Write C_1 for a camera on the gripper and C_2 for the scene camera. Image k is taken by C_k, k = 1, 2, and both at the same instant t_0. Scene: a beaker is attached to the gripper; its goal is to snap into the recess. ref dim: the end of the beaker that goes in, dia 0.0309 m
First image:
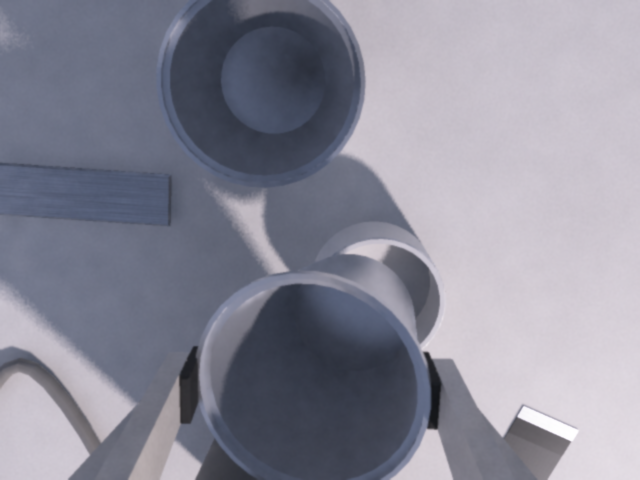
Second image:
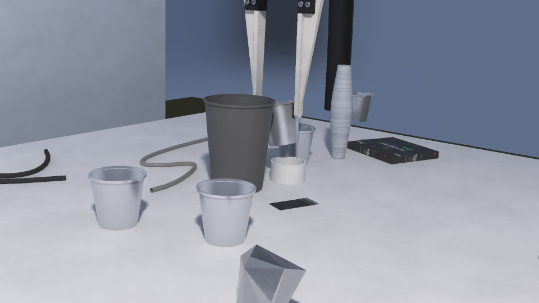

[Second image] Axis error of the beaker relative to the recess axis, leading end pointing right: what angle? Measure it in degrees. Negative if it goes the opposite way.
11
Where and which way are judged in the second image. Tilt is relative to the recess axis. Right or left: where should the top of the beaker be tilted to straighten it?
right
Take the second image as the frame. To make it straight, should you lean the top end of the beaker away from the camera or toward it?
toward
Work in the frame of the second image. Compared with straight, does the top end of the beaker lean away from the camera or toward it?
away
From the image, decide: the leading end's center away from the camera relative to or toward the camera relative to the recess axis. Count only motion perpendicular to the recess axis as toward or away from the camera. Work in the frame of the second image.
Away
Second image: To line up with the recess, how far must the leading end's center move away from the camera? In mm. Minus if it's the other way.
-7
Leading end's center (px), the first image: (351, 314)
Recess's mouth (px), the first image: (378, 303)
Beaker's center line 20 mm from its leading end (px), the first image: (334, 344)
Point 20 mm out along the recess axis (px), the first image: (385, 330)
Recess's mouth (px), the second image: (288, 160)
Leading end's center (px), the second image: (284, 143)
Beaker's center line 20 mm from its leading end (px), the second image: (281, 124)
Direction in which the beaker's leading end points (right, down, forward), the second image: [0.15, 0.98, 0.10]
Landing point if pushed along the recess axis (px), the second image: (283, 159)
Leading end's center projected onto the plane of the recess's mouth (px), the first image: (348, 293)
